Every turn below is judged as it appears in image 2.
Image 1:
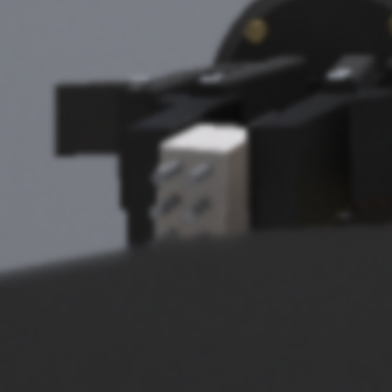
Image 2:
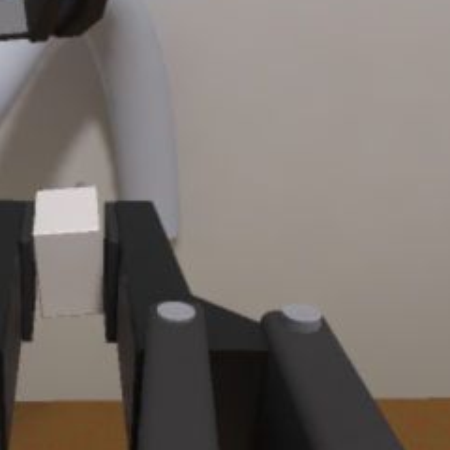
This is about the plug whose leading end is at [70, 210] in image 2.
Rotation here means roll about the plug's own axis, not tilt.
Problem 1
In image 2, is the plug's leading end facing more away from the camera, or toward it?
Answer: away
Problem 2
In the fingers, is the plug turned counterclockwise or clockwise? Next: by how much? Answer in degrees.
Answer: 5 deg counterclockwise
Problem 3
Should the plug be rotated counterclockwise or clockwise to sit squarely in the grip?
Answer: clockwise
